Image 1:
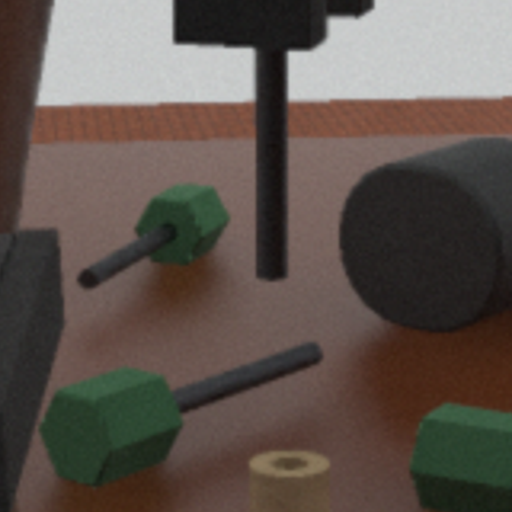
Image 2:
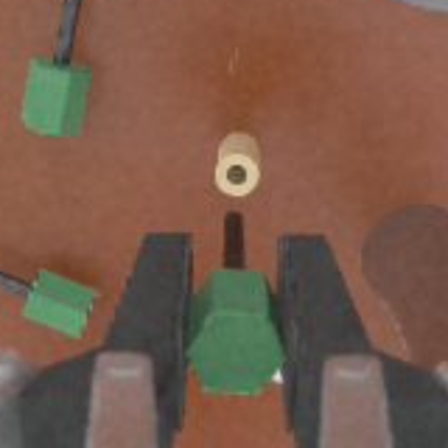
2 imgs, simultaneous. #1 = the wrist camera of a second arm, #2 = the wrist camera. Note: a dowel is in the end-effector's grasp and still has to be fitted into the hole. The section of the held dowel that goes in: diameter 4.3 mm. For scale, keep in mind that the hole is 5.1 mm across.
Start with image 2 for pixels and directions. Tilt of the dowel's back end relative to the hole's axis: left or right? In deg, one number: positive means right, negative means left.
2.2
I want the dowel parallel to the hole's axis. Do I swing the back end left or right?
left
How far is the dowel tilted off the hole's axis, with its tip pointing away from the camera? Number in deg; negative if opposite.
0.8
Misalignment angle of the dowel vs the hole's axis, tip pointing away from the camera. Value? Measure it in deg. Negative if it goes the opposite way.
0.8
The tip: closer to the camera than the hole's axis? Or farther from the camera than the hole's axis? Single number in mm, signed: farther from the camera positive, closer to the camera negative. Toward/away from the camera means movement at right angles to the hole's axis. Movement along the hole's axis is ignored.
2.4
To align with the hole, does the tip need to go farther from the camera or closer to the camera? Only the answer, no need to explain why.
closer
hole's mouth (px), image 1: [289, 463]
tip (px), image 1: [271, 276]
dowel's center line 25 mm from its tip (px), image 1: [271, 87]
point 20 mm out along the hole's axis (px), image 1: [289, 315]
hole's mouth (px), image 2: [236, 175]
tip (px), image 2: [233, 220]
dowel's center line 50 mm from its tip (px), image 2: [235, 323]
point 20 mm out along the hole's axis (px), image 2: [234, 202]
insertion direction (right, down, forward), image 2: [0.11, -0.29, 0.95]
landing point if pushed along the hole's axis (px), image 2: [236, 184]
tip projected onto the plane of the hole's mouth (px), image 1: [271, 461]
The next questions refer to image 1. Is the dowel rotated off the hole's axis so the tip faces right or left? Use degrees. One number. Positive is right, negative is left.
0.0
